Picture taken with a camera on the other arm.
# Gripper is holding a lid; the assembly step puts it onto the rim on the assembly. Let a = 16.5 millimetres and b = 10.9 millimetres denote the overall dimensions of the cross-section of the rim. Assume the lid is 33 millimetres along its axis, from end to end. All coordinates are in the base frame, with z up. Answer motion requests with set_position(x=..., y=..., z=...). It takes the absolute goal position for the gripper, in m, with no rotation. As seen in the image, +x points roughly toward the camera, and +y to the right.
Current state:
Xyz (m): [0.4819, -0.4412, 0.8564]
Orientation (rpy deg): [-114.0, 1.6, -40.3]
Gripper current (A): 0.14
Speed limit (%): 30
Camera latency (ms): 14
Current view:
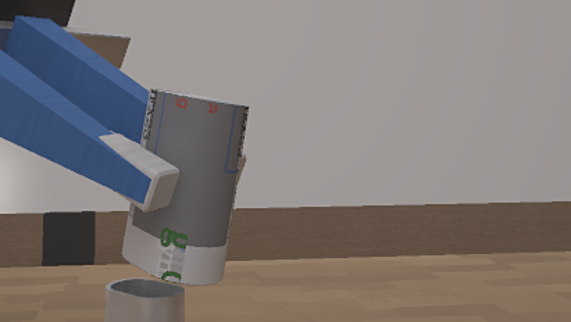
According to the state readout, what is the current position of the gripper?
[0.4819, -0.4412, 0.8564]

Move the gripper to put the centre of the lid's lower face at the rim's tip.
set_position(x=0.4820, y=-0.4464, z=0.8526)
